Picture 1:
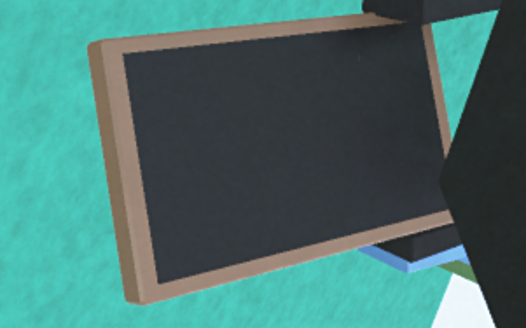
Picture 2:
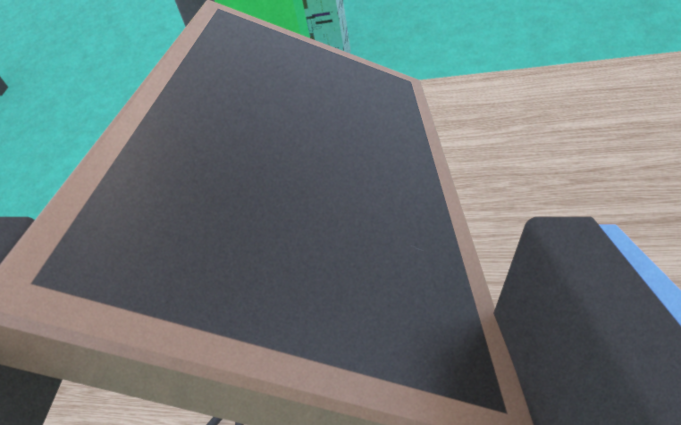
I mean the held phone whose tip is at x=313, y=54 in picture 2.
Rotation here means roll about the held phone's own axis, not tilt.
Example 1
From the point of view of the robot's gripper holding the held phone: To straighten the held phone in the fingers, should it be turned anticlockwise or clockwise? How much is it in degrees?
Anticlockwise, 19°
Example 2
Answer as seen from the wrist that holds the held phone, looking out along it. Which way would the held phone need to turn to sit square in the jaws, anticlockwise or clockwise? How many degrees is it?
Anticlockwise, 19°
